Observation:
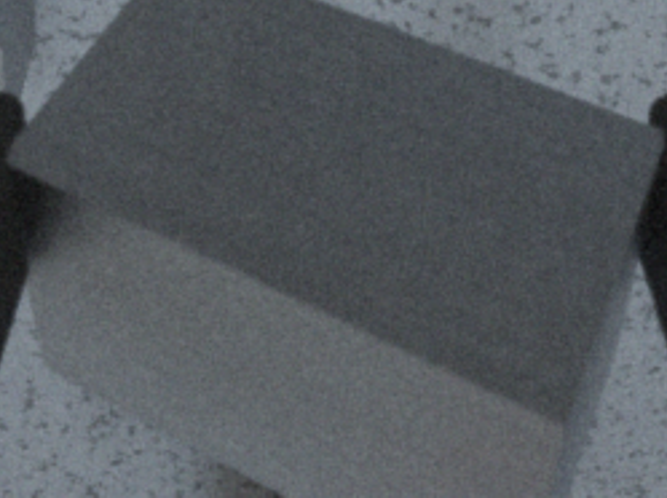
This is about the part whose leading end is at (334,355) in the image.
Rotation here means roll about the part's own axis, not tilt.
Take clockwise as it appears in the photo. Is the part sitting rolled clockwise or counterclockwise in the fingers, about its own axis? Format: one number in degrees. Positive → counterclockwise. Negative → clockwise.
-26
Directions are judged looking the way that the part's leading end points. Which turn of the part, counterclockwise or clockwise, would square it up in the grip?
counterclockwise
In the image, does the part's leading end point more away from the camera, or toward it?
away
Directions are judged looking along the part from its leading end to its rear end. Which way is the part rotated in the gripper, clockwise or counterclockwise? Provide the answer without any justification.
counterclockwise
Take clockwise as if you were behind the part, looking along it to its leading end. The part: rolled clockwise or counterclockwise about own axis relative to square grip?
clockwise
